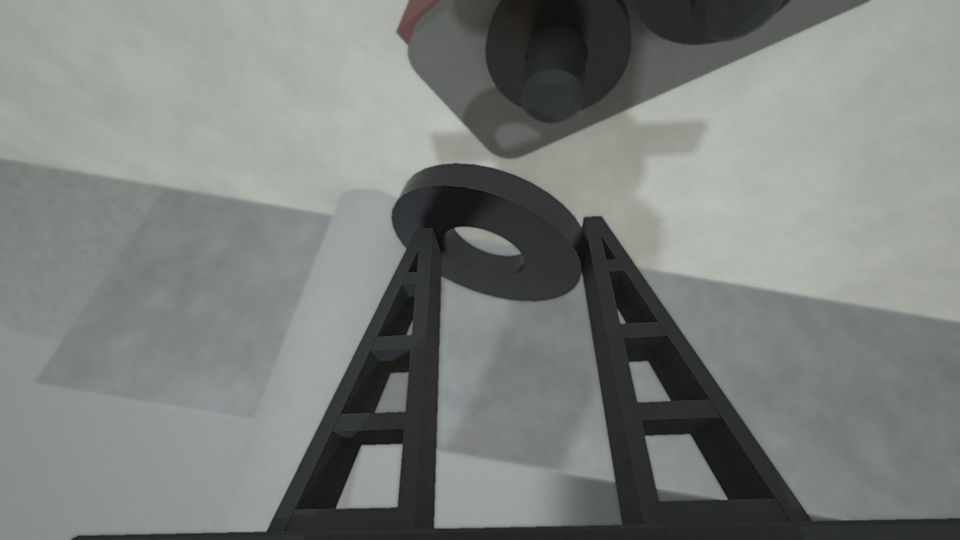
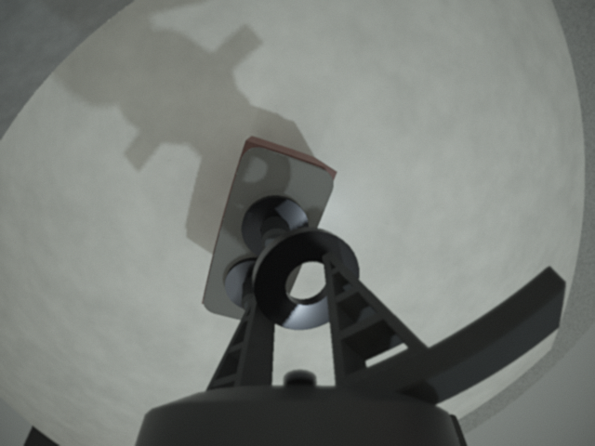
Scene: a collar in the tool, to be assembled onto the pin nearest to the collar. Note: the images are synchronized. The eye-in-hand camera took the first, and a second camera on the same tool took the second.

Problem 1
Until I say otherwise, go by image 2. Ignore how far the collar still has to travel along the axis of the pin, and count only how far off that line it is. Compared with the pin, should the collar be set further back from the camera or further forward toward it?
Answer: Further back
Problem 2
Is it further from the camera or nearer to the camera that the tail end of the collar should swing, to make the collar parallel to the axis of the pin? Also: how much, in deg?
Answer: 5.9° further
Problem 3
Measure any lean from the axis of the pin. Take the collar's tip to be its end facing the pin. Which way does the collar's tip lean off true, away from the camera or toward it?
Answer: Away
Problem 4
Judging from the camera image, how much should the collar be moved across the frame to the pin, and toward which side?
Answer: 9.3 mm toward the left
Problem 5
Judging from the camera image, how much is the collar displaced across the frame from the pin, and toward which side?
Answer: 9.3 mm toward the right
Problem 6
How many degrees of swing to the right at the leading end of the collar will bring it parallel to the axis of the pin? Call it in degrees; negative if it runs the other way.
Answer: 8.7
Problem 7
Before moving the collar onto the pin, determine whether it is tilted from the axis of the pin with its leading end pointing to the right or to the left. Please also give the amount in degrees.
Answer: 8.7° left
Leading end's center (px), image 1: x=491, y=231
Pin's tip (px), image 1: x=551, y=103
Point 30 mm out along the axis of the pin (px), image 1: x=543, y=194
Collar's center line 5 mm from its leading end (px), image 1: x=483, y=251
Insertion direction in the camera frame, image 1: [0.14, -0.86, 0.49]
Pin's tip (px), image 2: x=276, y=244
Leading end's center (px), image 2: x=305, y=278
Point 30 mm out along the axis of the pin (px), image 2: x=280, y=275
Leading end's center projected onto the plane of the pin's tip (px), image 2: x=293, y=234
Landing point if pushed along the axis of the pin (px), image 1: x=512, y=99
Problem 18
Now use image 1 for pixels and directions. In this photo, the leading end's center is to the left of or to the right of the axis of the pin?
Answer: Left
